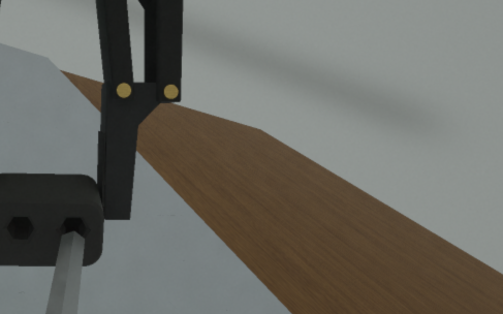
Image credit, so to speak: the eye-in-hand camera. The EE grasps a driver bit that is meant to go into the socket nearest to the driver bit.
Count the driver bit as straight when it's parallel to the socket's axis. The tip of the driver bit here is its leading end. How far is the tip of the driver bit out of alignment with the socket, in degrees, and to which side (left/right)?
6 degrees, right
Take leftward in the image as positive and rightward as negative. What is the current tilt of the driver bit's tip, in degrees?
-6°
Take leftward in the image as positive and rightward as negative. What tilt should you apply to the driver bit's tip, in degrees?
6°
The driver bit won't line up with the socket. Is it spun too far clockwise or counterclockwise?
It's spun 23° too far counterclockwise.
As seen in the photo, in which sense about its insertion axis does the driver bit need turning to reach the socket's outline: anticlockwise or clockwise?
clockwise
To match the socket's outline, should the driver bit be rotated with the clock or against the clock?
with
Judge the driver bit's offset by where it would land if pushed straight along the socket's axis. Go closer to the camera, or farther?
Closer.
